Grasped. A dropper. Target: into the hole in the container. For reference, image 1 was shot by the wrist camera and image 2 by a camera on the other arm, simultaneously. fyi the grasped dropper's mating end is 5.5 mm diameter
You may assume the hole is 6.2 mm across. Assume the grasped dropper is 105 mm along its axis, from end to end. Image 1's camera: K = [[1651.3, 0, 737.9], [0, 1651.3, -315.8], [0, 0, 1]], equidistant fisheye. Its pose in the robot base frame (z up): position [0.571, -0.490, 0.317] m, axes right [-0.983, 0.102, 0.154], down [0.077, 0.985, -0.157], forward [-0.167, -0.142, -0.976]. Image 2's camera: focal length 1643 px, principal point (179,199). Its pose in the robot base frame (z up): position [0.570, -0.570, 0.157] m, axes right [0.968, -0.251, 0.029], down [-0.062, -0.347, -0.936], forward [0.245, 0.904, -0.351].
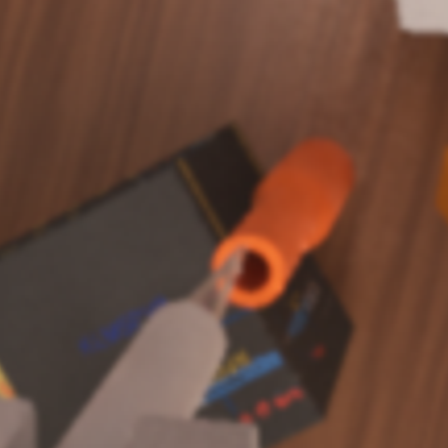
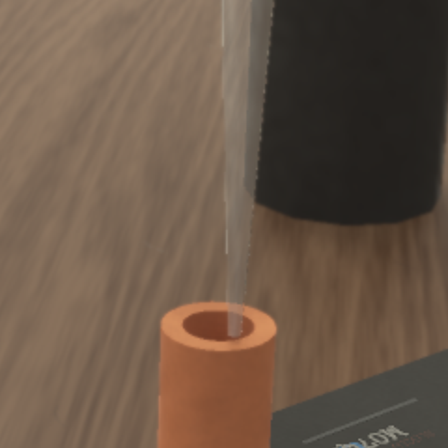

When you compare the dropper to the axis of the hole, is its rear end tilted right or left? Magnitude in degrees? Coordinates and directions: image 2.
0°

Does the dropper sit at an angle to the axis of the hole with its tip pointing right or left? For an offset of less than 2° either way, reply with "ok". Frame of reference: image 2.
ok

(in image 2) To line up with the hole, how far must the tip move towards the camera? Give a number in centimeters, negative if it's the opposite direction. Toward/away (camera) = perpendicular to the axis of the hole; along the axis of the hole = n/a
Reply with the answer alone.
-0.31

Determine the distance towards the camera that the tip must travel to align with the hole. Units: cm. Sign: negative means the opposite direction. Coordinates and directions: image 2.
-0.31

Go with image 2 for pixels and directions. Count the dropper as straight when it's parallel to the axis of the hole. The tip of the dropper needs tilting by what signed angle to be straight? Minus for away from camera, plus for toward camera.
-4°

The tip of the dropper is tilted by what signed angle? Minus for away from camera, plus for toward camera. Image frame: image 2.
+4°

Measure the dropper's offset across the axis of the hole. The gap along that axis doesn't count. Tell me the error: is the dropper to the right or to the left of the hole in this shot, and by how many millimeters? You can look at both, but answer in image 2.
To the right, 1.4 millimeters

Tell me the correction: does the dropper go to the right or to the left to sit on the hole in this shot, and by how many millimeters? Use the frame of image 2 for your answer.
To the left, 1.4 millimeters
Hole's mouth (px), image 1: (249,271)
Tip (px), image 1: (242,247)
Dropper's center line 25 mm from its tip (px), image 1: (211,297)
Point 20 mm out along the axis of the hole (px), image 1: (226,302)
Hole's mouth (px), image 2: (218,325)
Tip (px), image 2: (234,334)
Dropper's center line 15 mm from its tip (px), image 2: (241,159)
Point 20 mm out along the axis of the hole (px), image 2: (227,98)
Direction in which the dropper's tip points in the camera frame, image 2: [-0.03, 0.96, 0.29]
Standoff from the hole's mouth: 0.07 cm
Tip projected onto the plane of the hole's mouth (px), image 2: (234,342)
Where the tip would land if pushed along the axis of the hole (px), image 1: (243,246)
